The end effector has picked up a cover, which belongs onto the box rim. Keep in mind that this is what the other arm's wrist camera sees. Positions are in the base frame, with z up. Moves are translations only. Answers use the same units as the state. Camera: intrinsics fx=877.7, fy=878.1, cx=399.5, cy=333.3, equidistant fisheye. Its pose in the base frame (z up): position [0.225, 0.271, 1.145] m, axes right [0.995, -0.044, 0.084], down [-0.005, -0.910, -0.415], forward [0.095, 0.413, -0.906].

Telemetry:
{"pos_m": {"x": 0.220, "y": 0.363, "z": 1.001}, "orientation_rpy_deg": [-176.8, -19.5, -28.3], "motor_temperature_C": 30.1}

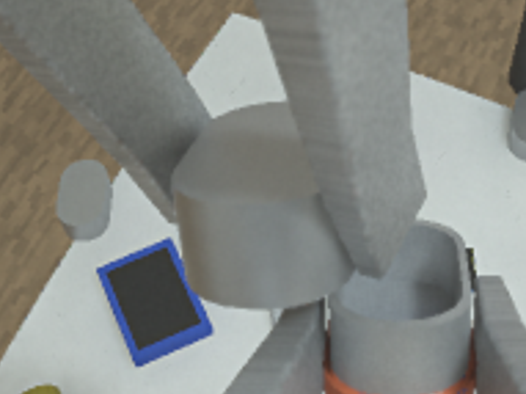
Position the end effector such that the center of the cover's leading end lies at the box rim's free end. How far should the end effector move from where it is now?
{"x": 0.023, "y": -0.004, "z": -0.003}
